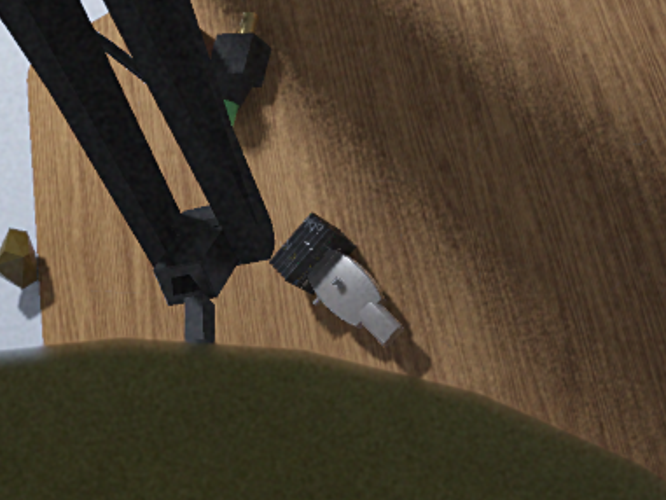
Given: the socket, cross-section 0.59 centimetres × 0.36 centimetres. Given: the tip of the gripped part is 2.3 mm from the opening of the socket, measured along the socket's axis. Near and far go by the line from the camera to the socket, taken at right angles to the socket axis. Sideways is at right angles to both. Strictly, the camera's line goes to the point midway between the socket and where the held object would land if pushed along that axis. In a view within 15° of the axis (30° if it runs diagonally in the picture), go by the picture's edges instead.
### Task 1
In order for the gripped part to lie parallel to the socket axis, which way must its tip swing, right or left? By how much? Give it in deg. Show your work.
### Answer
Tip at (197, 301)
10 mm back along its center line: (197, 339)
If it were straight, that would be at (178, 331)
The difference has a component of 20.2 px right
At about 5.74 px/mm, that's 20.2 / 5.74 = 3.5 mm
Its rear end leans asin(3.5 / 10) = 20° that way, so its tip points left
So: 20 degrees right
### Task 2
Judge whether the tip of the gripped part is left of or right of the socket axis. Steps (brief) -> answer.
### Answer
Tip at (197, 301), socket at (183, 284)
Gap along the axis ≈ 2.3 mm
Pushed straight in, it lands at (201, 295)
Its miss has a component of 20.2 px right
Scale that way ≈ 5.43 px/mm
Offset = 20.2 / 5.43 = 3.7 mm
So: Right
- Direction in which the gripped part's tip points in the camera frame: [-0.01, -0.62, 0.78]
